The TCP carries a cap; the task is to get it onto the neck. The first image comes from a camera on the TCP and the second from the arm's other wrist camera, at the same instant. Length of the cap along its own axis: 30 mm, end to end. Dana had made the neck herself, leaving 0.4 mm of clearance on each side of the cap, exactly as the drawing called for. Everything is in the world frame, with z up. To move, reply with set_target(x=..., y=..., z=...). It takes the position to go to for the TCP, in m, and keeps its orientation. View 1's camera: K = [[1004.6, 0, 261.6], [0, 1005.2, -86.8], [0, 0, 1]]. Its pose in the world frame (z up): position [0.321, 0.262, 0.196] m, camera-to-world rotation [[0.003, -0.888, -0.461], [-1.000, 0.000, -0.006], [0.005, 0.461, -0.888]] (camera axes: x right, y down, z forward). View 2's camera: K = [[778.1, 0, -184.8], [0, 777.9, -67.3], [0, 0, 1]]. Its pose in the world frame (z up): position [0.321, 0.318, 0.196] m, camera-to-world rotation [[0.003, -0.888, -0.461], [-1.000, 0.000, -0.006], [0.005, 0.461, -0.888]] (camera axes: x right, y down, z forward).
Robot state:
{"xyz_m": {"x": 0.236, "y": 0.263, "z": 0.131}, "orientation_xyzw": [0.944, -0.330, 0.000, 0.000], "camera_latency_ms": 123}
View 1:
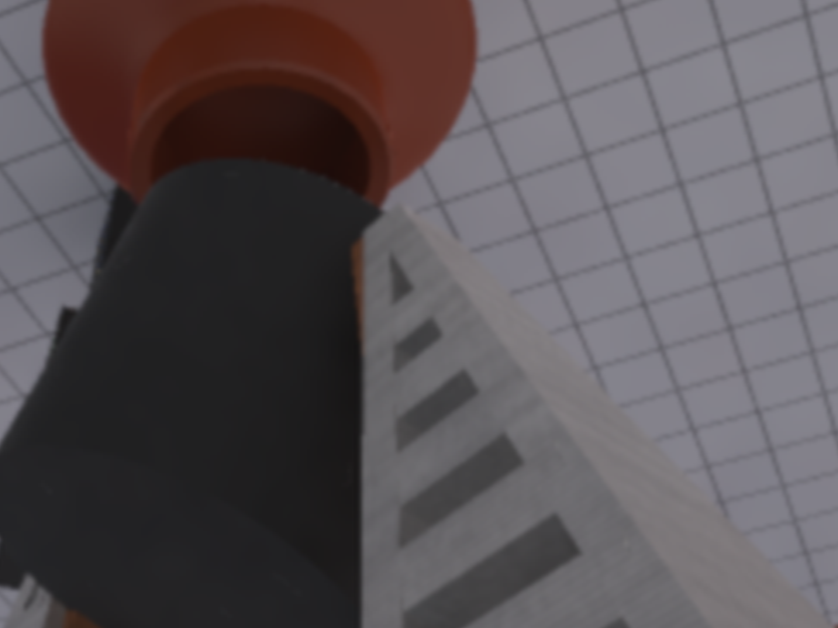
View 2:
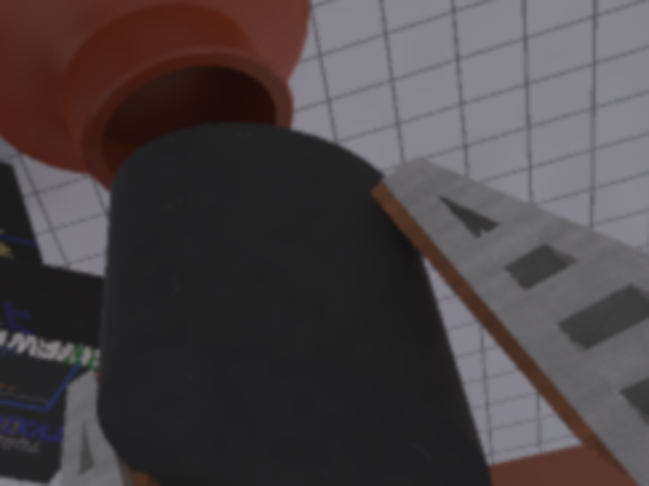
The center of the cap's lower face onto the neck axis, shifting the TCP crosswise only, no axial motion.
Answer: set_target(x=0.239, y=0.266, z=0.131)
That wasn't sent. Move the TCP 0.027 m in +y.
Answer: set_target(x=0.236, y=0.290, z=0.131)
